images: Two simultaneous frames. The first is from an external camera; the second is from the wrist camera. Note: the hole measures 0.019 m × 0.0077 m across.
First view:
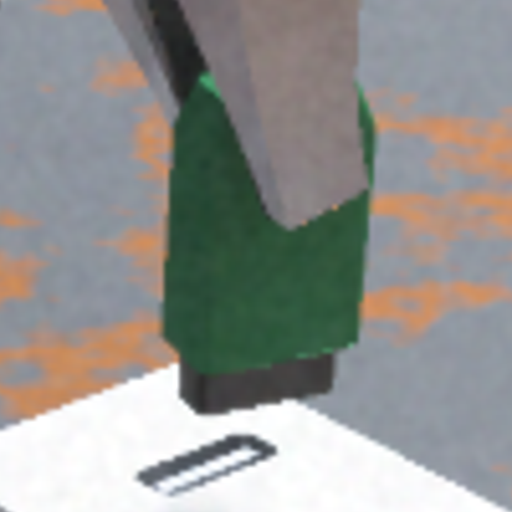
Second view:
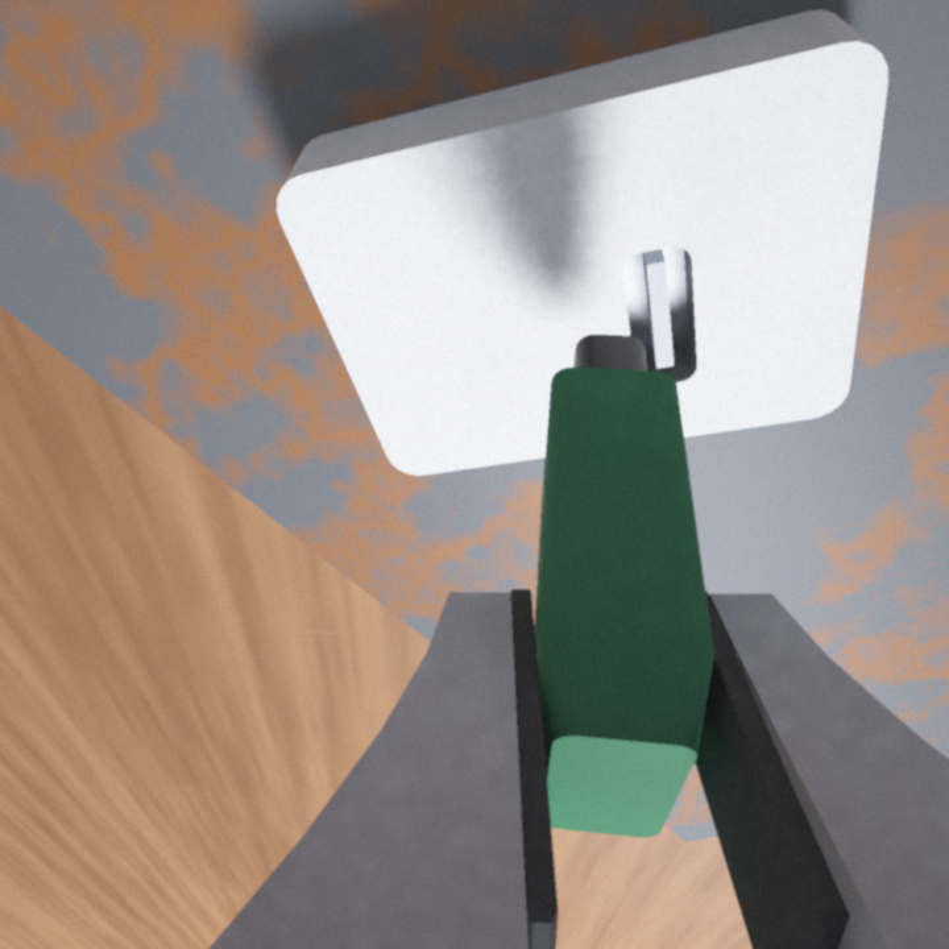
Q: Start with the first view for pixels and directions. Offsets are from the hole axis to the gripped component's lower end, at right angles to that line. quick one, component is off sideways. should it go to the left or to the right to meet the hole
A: to the left
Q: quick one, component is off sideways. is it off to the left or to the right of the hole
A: to the right
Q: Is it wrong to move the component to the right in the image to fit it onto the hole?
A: Yes
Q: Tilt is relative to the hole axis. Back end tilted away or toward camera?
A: toward
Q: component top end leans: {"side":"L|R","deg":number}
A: {"side":"R","deg":2}
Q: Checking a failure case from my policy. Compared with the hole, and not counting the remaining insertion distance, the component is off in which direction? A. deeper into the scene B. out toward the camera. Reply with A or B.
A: B
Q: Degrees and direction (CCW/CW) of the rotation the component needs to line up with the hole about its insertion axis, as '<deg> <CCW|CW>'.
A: 14 CCW
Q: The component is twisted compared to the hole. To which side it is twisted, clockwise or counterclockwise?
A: Clockwise
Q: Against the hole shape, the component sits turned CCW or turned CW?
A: CW
